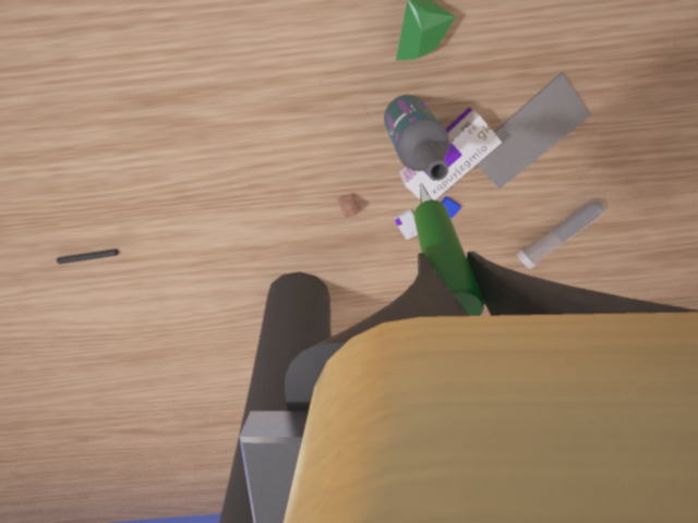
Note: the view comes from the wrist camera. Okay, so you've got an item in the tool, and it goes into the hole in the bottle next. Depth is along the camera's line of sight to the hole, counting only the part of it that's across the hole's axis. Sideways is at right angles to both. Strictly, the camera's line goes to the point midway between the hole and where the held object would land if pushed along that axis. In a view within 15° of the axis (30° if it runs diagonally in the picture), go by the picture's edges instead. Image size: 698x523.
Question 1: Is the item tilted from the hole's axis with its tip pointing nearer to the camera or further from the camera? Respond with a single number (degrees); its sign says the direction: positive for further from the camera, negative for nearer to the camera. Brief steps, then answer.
If it were straight, the item would be seen about 28° from end-on
It's seen about 23° from end-on
Its rear end leans 28 - 23 = 5° nearer to the camera, so its tip points further from the camera
Final answer: 5
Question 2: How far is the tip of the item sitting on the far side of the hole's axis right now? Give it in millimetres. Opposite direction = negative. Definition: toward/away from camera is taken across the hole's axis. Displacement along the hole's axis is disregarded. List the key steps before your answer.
Tip at (421, 184), hole at (438, 171)
Gap along the axis ≈ 34.2 mm
Pushed straight in, it lands at (409, 161)
Its miss has a component of 23.3 px nearer to the camera
Scale that way ≈ 1.45 px/mm
Offset = 23.3 / 1.45 = 16.1 mm
Final answer: -16.1
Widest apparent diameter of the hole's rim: 16 px
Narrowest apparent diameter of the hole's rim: 14 px
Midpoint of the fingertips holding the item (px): (445, 261)
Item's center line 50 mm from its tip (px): (434, 227)
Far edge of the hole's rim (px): (441, 177)
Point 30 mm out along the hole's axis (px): (451, 192)
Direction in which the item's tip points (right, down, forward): [0.06, -0.54, 0.84]
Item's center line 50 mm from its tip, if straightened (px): (444, 232)
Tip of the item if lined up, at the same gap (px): (453, 195)
